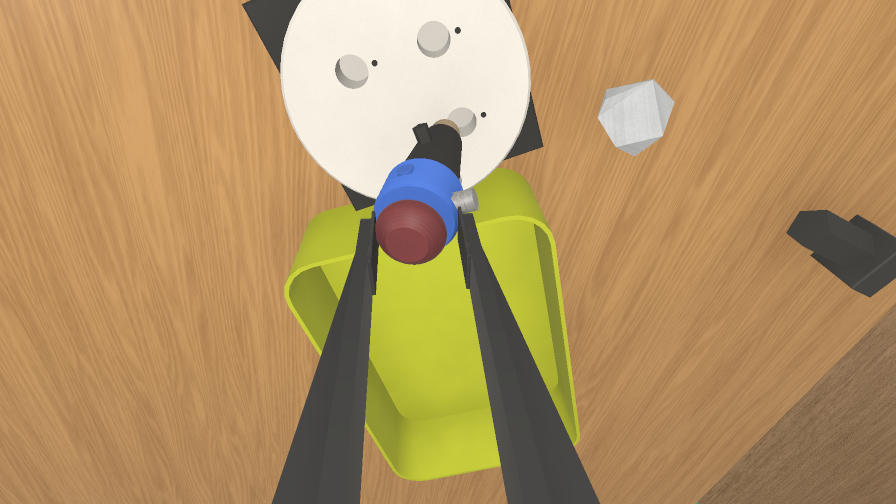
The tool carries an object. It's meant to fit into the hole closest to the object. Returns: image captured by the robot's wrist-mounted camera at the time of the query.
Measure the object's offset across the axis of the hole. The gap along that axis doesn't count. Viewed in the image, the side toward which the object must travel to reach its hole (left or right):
Right
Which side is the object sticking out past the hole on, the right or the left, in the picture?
left
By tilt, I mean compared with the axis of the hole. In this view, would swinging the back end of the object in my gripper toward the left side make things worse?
Yes
